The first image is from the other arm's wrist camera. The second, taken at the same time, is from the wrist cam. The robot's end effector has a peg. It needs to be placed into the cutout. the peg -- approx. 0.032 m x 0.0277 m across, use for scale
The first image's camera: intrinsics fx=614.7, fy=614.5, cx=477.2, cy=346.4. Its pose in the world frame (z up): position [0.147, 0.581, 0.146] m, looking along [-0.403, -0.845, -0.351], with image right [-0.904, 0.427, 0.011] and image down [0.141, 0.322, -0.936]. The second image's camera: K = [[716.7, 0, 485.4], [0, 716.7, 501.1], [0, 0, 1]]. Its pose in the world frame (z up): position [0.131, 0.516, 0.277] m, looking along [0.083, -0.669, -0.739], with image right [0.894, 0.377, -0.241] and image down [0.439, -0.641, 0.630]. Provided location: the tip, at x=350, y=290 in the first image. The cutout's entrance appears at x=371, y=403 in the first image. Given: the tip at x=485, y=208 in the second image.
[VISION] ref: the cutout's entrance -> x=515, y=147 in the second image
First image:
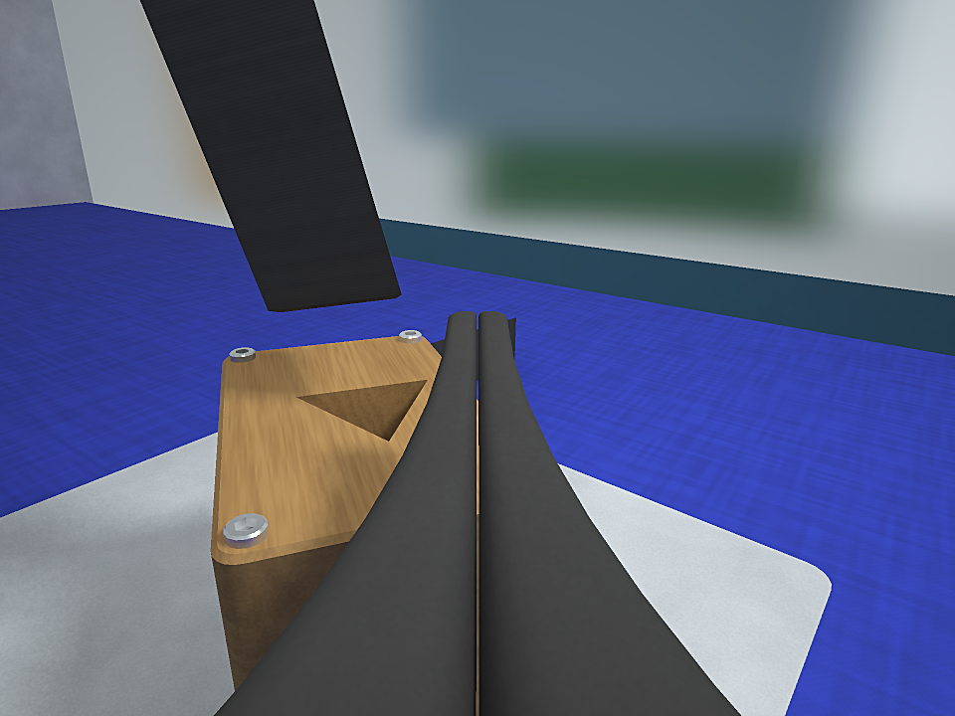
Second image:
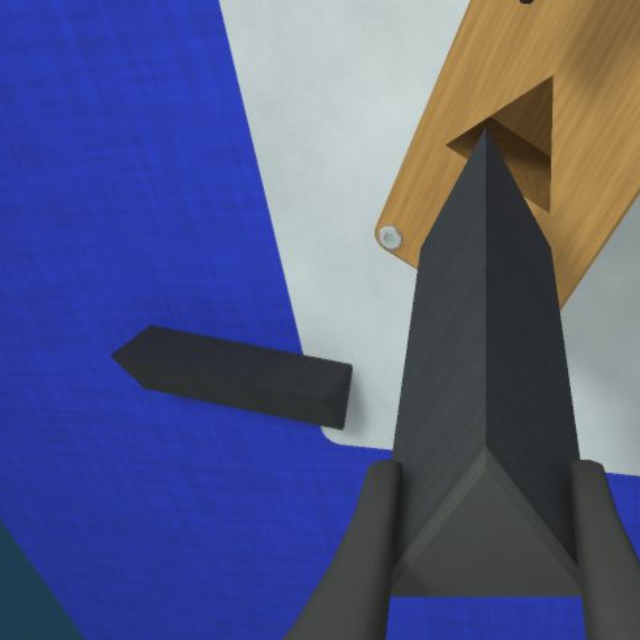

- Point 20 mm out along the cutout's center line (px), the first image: x=367, y=322
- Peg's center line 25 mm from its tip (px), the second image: x=485, y=258
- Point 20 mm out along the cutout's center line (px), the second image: x=497, y=169
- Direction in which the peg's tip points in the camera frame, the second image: [0.00, -0.71, 0.70]
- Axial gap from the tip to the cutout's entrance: 26 mm
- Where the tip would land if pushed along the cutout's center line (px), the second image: x=509, y=176
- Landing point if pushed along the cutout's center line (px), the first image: x=357, y=392

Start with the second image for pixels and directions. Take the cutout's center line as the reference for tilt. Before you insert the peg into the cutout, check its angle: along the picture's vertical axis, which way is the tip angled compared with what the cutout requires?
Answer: Up

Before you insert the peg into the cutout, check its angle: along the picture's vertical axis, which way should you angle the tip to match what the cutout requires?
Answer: Down

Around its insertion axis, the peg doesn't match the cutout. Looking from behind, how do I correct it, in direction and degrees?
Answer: Clockwise by 27.5°

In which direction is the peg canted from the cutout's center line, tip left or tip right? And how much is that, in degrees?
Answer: Left, 13.9 deg

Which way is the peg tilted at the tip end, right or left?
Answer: Left

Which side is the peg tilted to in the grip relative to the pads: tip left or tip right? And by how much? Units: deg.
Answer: 0.0 deg

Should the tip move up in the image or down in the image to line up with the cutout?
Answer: Up

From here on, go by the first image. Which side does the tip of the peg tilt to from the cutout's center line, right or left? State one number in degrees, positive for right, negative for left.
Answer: 14.1
